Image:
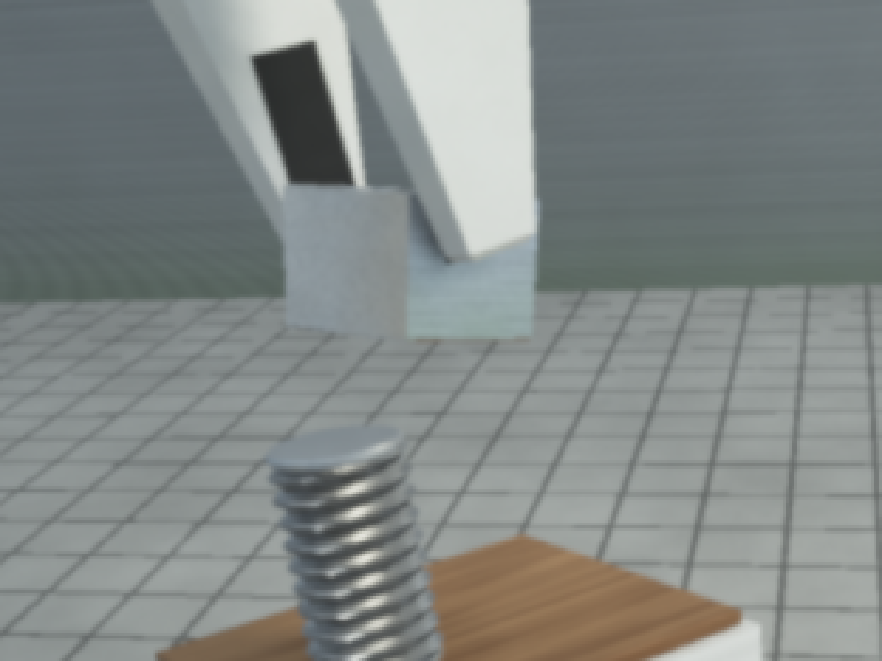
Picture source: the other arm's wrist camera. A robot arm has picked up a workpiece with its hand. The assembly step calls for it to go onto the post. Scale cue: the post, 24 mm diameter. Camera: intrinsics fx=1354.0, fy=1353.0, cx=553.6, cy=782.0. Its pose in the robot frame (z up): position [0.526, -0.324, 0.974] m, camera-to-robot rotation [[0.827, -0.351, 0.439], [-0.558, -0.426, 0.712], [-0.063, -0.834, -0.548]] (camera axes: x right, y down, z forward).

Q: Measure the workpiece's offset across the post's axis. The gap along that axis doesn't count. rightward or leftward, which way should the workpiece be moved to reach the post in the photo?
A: leftward
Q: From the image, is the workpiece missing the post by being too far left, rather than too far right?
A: No
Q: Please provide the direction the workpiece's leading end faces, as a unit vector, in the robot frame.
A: [-0.19, -0.07, -0.98]
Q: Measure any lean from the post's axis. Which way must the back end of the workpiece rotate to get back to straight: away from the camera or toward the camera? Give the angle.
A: Toward the camera, 2°
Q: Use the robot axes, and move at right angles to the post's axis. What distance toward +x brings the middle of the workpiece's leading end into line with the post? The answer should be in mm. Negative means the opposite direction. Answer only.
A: -18
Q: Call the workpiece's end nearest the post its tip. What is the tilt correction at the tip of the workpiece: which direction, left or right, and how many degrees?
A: Right, 11°
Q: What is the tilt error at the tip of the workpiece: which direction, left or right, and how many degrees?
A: Left, 11°
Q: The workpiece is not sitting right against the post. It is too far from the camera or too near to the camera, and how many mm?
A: Too far from the camera, by 7 mm.
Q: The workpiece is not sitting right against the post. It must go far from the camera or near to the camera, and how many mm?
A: Near to the camera, by 7 mm.
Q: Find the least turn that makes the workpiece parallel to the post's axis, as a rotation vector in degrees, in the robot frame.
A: [-3, -11, 1]
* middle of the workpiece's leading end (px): (412, 326)
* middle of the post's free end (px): (333, 441)
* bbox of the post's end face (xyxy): [267, 424, 399, 460]
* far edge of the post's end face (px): (333, 428)
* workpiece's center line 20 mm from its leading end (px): (414, 194)
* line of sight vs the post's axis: 78 degrees
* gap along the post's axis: 15 mm
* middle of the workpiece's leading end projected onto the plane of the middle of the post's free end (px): (428, 416)
